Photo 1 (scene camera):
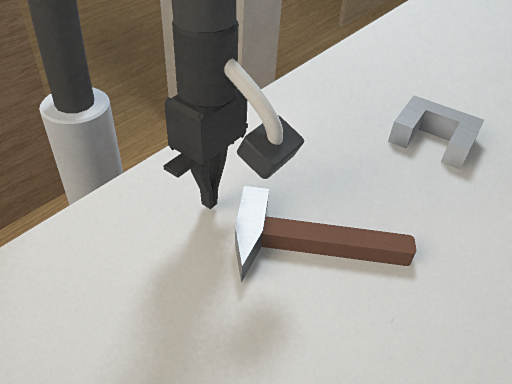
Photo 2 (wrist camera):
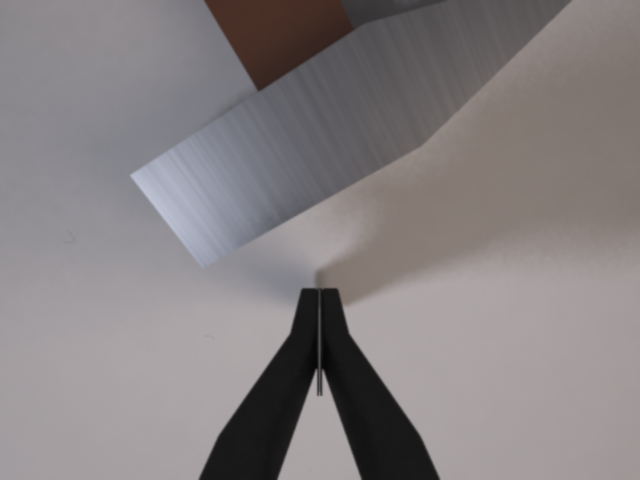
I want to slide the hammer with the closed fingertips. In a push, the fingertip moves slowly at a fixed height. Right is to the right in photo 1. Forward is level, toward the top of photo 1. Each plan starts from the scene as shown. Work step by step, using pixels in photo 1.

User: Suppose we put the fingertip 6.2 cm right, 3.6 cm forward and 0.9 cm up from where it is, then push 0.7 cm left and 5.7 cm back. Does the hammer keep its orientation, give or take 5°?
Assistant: Center of mass: (258, 226)
Path: (264, 178) to (259, 213)
Looking along the push, its line passes 0.1 cm right of the center of mass.
That leaves almost no lever to turn it.
Answer: Yes

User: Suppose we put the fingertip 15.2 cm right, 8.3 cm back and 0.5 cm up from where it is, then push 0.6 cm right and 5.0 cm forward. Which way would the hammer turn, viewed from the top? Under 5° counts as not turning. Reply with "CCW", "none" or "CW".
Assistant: Center of mass: (258, 226)
Path: (355, 264) to (354, 227)
Looking along the push, its line passes 10.2 cm right of the center of mass.
Pushing on the right turns it counterclockwise.
Answer: CCW

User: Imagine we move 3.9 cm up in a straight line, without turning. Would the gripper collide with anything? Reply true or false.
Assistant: Path of the gripper's tip: (209, 203) to (208, 178)
Height above the table: 0.7 cm to 4.6 cm
Nothing is in the way.
Answer: false
